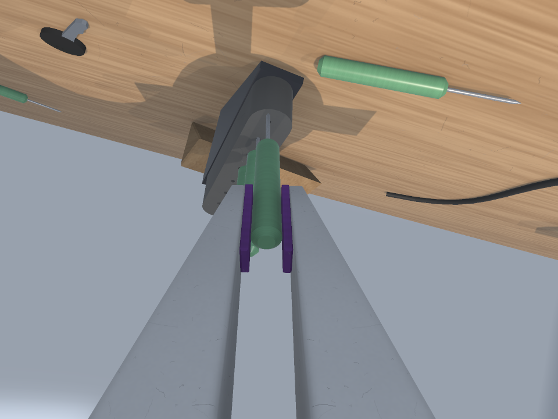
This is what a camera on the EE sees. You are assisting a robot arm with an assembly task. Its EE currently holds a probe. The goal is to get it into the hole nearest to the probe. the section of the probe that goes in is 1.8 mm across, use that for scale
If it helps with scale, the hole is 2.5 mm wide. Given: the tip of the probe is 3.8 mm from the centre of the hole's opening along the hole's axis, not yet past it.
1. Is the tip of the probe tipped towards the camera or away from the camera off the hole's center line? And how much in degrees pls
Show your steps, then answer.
Tip at (268, 113)
50 mm back along its center line: (267, 171)
If it were straight, that would be at (261, 202)
The difference has a component of 25.6 px towards the camera
At about 1.54 px/mm, that's 25.6 / 1.54 = 16.6 mm
Its tail end leans asin(16.6 / 50) = 19° that way, so its tip points away from the camera
=> 19 degrees away
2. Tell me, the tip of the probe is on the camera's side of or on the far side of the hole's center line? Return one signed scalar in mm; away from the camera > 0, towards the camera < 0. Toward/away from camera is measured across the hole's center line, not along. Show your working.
Tip at (268, 113), hole at (268, 121)
Gap along the axis ≈ 3.8 mm
Pushed straight in, it lands at (268, 107)
Its miss has a component of 14.2 px towards the camera
Scale that way ≈ 1.54 px/mm
Offset = 14.2 / 1.54 = 9.2 mm
=> -9.2
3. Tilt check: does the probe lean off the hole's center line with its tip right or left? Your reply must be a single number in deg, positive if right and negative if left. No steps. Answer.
-1
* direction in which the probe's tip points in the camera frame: [-0.01, -0.61, 0.80]
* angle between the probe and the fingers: 0 degrees
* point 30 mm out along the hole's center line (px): (265, 170)
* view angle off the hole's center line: 45 degrees
